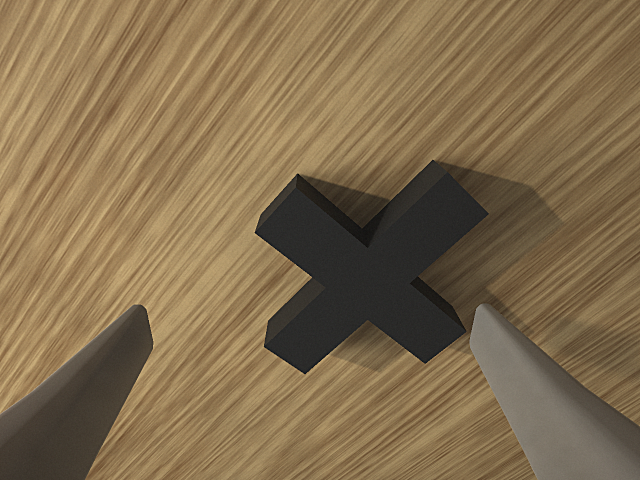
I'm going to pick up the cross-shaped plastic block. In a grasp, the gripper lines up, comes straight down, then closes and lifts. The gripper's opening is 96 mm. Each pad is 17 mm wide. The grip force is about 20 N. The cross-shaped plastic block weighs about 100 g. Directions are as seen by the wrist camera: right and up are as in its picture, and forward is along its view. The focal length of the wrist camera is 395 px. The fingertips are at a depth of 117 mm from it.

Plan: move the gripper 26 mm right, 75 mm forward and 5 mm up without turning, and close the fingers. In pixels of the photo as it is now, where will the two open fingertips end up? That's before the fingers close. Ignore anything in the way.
[271, 282] and [467, 282]

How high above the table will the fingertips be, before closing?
9 mm

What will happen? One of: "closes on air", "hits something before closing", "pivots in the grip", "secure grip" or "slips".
secure grip
